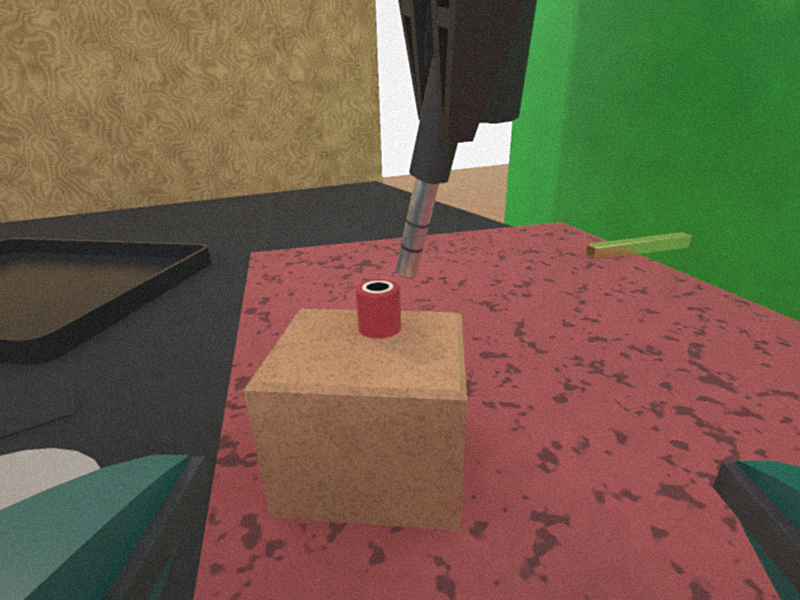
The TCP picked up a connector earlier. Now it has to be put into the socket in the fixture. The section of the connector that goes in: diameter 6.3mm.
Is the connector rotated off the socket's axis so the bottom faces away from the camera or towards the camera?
Away
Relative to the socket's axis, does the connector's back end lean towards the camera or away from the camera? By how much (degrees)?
Towards, 10°
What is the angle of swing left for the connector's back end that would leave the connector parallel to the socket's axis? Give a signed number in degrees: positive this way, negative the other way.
12
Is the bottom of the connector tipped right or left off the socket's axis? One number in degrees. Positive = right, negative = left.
-12
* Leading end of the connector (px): [405, 274]
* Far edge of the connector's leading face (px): [405, 270]
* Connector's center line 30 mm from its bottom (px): [428, 175]
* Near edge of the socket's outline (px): [377, 291]
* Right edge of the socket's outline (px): [389, 286]
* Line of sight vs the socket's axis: 67°
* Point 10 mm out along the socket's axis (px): [376, 254]
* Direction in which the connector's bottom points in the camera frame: [-0.19, 0.81, 0.55]
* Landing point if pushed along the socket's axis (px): [405, 285]
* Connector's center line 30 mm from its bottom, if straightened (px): [403, 169]
